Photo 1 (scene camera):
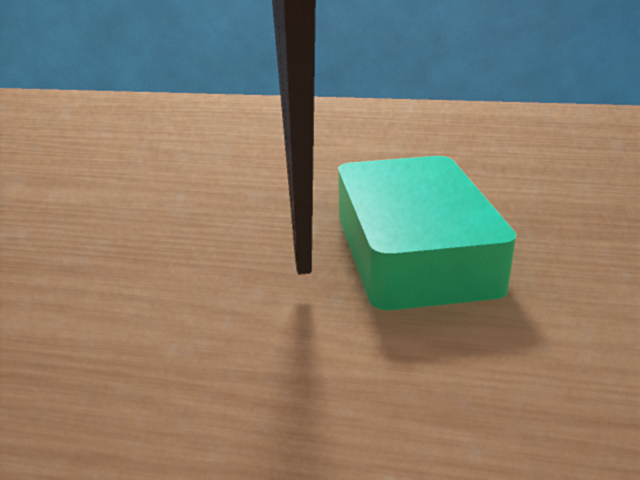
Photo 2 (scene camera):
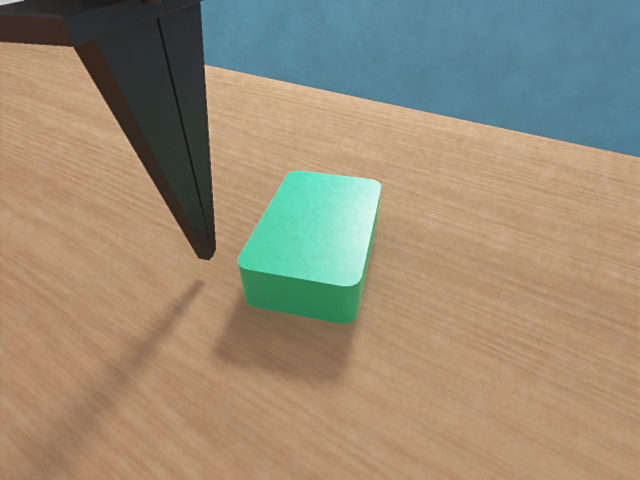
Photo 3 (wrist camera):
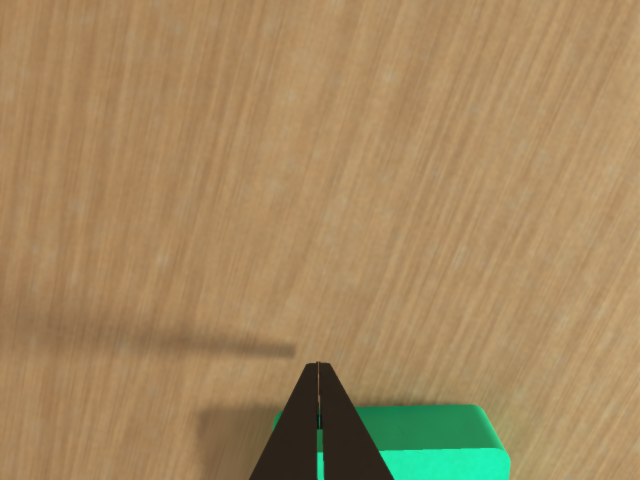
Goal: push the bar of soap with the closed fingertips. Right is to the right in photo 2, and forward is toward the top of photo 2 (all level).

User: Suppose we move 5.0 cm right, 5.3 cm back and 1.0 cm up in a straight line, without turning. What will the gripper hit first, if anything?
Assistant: The bar of soap
